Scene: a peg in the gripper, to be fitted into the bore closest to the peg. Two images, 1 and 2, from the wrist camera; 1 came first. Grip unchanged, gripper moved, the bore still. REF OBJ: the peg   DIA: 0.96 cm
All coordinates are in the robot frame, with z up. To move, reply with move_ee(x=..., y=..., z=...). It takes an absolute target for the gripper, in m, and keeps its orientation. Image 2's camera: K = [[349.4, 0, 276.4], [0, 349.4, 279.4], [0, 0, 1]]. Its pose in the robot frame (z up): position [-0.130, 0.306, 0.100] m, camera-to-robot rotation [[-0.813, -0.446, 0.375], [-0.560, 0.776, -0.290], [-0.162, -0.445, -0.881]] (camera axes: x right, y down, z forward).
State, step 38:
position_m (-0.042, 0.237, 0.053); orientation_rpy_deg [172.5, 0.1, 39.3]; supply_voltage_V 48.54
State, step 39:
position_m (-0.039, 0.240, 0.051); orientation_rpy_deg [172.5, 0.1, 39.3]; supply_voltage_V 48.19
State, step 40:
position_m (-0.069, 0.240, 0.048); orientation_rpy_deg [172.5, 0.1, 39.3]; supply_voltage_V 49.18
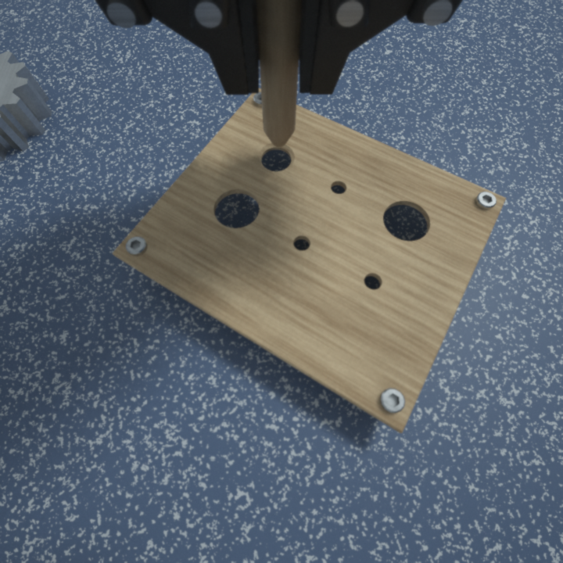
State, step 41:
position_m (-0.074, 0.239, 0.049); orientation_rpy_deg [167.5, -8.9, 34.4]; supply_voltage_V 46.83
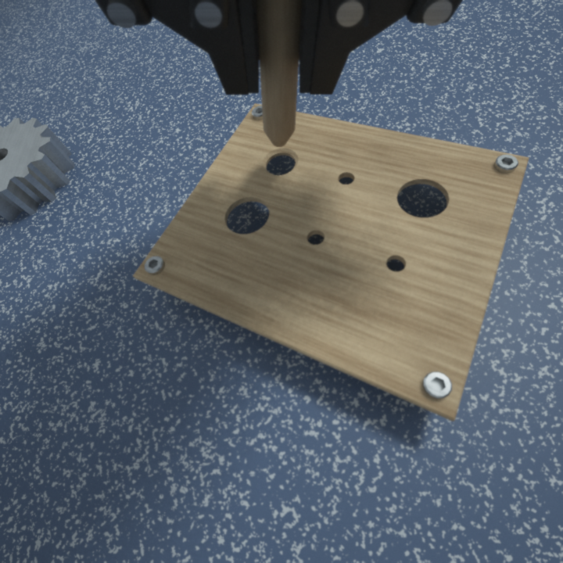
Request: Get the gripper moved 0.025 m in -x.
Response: move_ee(x=-0.099, y=0.239, z=0.049)
